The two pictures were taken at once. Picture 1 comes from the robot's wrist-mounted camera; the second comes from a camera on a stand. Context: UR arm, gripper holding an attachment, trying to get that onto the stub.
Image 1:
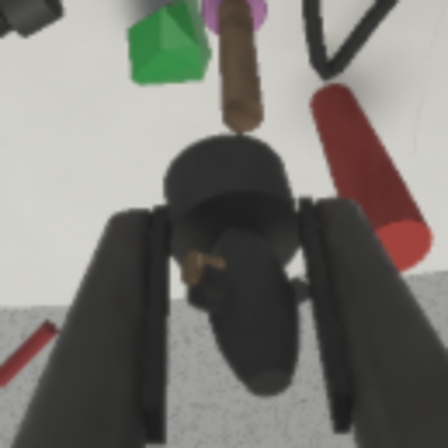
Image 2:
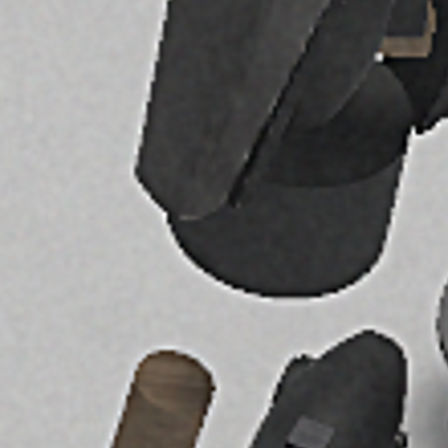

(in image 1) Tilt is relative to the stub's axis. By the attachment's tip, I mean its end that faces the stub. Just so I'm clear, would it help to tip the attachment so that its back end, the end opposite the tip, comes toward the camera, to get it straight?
Yes
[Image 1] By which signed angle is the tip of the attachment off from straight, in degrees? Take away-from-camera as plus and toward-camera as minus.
-3°
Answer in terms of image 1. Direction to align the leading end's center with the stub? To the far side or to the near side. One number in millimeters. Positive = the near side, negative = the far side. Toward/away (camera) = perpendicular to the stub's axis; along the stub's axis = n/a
-1.8
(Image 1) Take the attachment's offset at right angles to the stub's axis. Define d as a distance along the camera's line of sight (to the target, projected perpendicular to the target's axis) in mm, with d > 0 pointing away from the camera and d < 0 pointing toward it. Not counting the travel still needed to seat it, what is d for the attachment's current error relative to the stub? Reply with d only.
-1.8
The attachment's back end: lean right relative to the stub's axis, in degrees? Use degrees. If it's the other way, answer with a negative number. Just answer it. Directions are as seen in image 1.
6
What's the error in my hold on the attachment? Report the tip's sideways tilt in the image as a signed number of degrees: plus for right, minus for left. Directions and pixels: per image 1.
-6°
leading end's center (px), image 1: (224, 181)
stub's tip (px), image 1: (242, 115)
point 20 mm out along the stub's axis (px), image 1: (248, 184)
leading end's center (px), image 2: (276, 218)
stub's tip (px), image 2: (175, 381)
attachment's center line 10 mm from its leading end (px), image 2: (292, 136)
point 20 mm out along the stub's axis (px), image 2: (226, 230)
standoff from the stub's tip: 21.5 mm
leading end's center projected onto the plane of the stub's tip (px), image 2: (218, 380)
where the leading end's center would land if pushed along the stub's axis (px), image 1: (220, 108)
